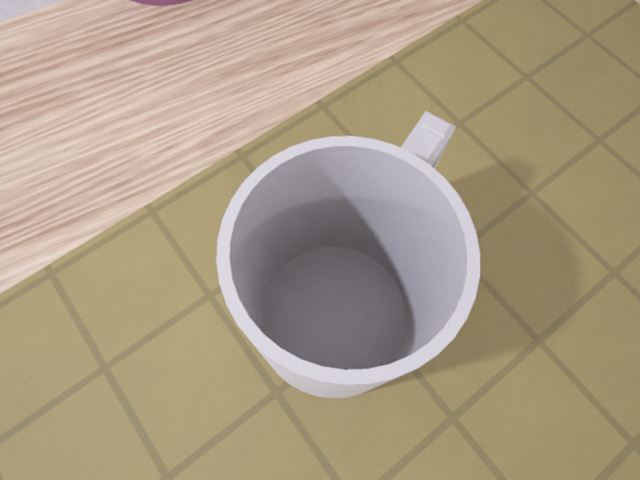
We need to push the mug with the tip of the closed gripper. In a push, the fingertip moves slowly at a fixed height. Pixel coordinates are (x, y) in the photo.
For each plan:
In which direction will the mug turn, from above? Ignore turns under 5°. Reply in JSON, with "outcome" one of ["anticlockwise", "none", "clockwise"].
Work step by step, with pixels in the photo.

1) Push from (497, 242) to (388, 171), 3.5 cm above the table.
Center of mass: (347, 280)
Looking along the push, its line passes 5.3 cm right of the center of mass.
Pushing on the right turns it counterclockwise.
Answer: {"outcome": "anticlockwise"}
